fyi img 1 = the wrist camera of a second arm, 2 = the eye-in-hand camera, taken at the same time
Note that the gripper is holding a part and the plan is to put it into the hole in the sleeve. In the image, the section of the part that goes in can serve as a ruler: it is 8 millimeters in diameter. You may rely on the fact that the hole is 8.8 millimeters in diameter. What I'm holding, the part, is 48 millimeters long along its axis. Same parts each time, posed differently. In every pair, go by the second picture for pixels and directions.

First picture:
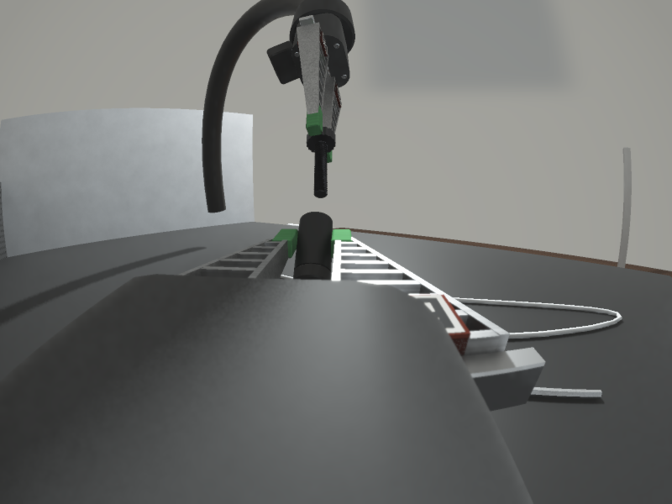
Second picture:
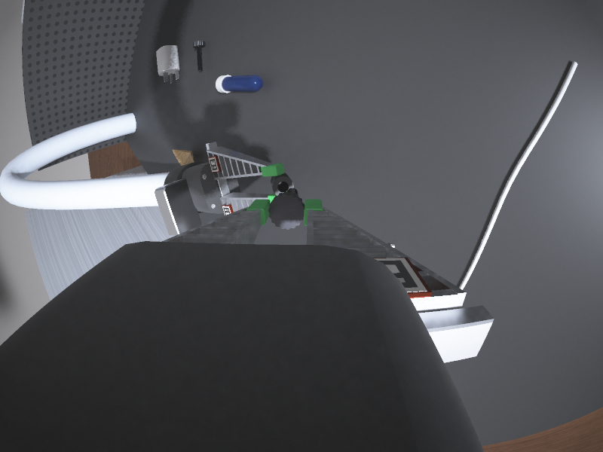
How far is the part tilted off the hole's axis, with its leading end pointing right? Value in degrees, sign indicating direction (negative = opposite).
11
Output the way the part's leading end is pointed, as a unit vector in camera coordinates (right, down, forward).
[0.03, -0.33, 0.94]

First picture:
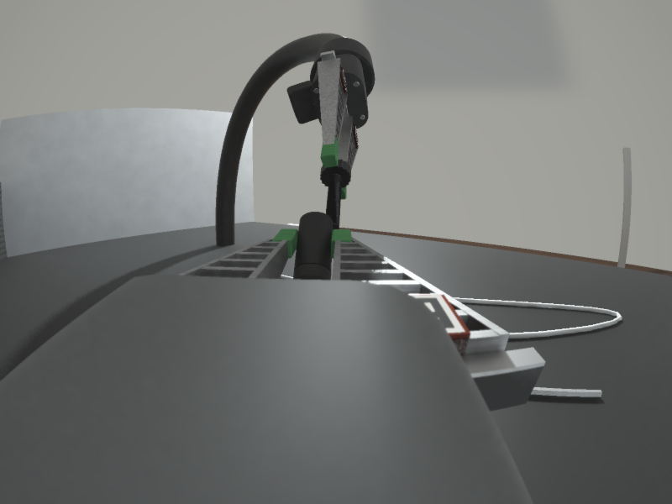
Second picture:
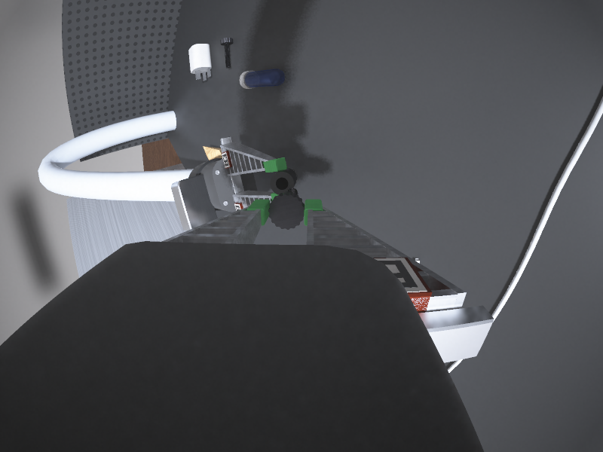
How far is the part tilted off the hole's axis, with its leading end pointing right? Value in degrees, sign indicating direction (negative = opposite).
-1
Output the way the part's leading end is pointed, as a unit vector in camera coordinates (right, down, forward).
[0.03, -0.33, 0.94]

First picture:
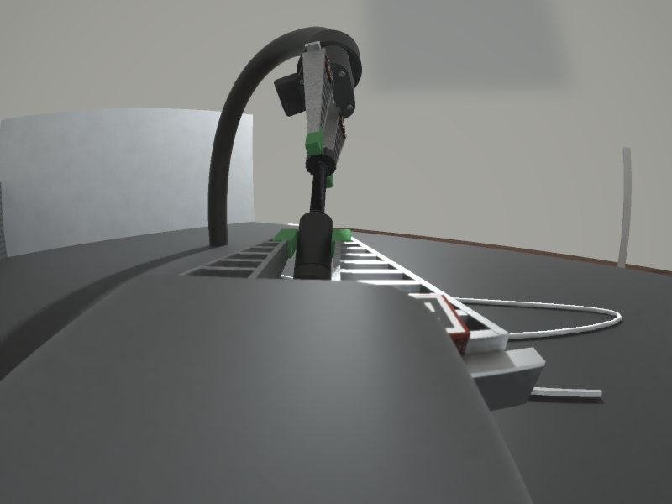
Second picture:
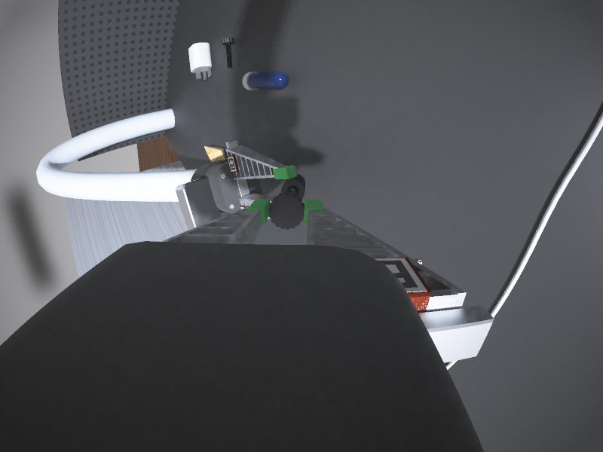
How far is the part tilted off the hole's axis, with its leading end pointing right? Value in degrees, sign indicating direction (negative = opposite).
0
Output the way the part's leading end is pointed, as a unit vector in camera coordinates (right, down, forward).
[0.03, -0.33, 0.94]
